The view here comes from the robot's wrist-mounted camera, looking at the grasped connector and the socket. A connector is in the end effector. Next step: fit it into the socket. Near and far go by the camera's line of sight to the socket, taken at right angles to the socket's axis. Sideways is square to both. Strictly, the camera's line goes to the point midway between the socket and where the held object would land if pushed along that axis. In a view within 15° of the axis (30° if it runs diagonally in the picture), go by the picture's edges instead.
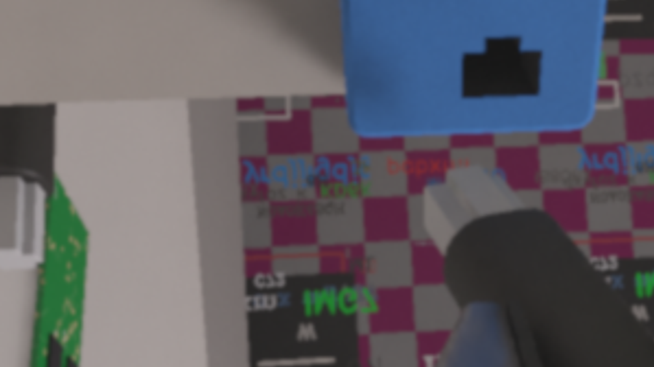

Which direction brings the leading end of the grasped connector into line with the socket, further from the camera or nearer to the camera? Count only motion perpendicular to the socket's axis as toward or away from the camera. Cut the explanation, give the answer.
nearer
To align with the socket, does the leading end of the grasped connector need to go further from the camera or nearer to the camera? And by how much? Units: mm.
11.0 mm nearer
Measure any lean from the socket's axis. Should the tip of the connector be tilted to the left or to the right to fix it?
The tip should be tilted to the right.
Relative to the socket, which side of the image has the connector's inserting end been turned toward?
Left
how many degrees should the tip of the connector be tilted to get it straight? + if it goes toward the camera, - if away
-10°
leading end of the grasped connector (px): (460, 199)
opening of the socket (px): (501, 74)
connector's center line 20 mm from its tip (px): (515, 273)
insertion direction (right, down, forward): [-0.12, -0.54, 0.84]
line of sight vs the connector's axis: 38°
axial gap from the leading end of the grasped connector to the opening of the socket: 11.7 mm
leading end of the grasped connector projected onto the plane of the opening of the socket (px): (451, 166)
